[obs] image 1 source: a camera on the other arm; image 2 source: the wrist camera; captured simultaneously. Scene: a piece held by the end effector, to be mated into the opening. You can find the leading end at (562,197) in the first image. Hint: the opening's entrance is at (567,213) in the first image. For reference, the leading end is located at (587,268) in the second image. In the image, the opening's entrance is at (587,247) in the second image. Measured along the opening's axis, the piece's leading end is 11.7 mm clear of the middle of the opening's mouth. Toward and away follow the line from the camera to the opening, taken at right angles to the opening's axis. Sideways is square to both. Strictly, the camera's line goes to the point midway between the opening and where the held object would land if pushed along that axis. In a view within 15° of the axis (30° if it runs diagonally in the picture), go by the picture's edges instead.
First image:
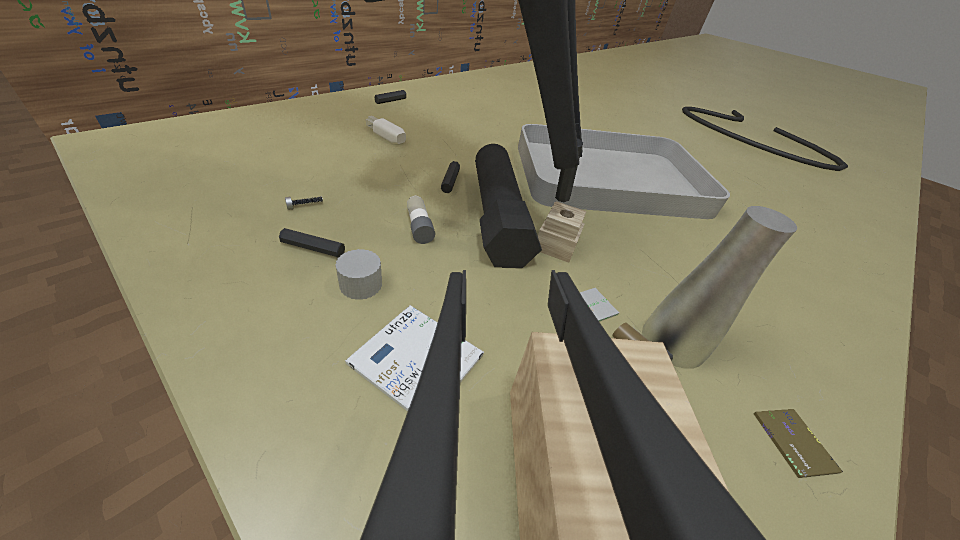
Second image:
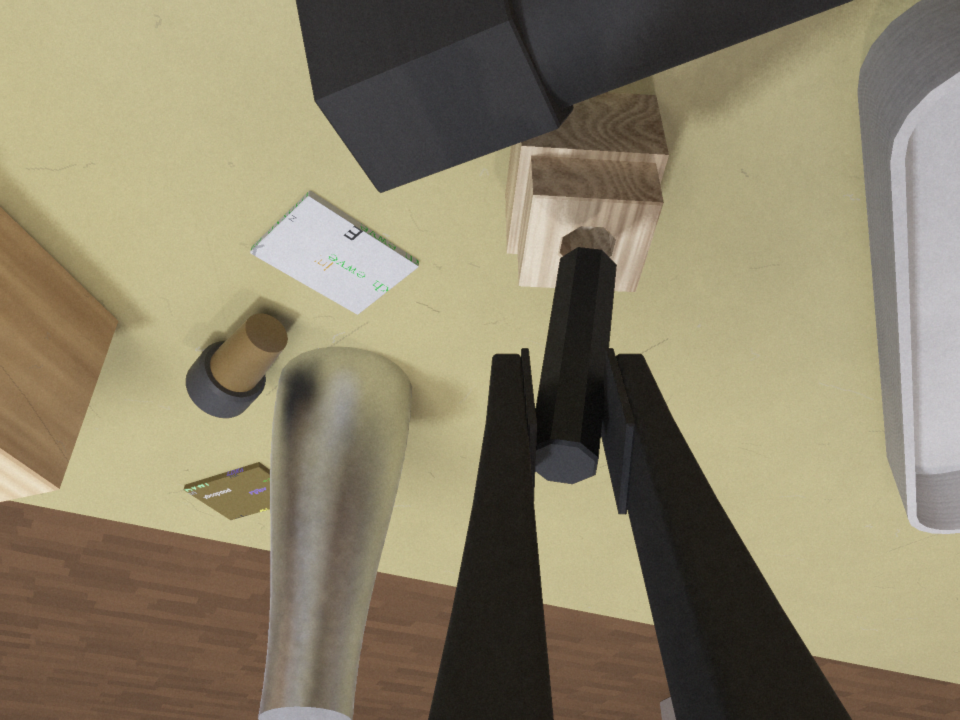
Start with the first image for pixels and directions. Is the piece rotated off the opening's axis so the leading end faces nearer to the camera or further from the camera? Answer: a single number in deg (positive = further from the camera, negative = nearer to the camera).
9.6

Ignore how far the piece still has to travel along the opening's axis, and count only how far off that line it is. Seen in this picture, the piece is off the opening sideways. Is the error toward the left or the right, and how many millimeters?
Toward the left, 6 mm

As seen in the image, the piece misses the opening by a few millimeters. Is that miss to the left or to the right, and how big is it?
To the left, 6 mm
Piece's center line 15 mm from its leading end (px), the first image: (566,180)
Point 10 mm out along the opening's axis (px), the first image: (571,201)
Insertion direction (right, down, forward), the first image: [-0.11, 0.73, 0.68]
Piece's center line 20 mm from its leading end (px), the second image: (576,349)
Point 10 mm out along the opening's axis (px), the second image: (591,286)
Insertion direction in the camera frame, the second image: [0.00, -0.78, 0.63]
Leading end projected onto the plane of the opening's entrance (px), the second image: (582,222)
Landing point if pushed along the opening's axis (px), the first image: (558,212)
